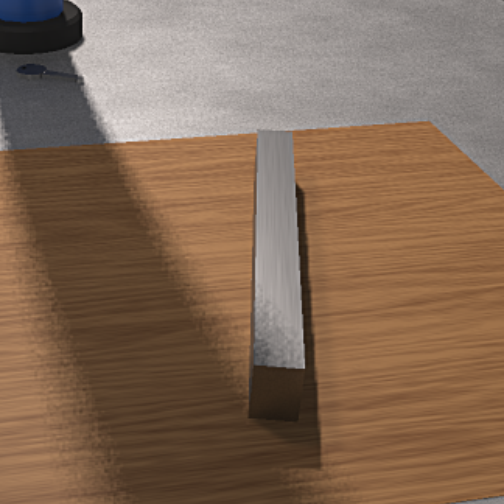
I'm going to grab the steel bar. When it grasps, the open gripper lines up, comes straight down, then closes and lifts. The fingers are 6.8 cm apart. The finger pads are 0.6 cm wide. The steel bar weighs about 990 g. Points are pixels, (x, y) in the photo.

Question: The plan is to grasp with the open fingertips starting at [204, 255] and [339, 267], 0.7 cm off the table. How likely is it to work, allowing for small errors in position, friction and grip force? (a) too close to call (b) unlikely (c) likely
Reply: c
